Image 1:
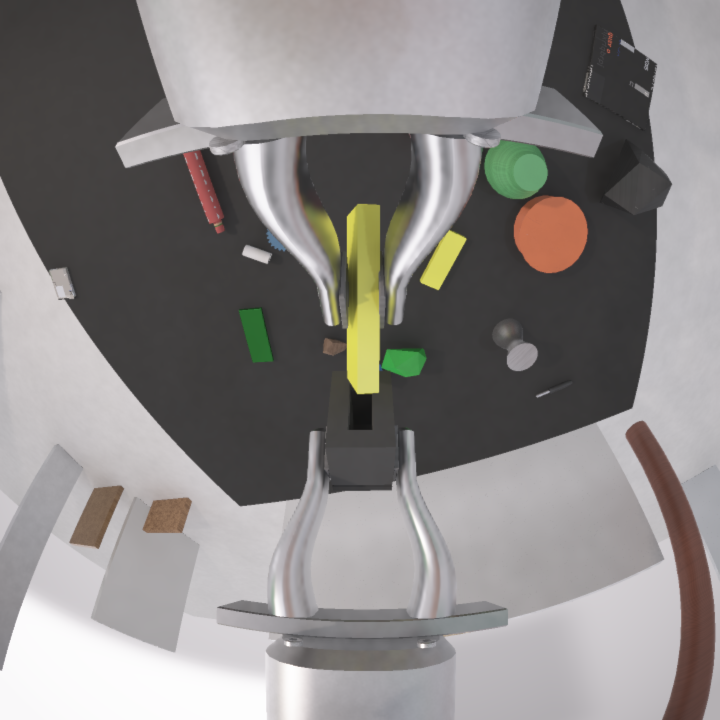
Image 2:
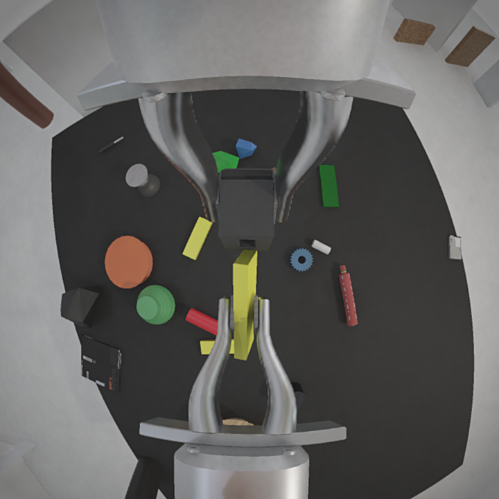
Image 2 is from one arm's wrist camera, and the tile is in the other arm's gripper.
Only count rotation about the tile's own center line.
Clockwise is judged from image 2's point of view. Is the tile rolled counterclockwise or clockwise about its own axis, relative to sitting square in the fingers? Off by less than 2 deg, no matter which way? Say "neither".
clockwise
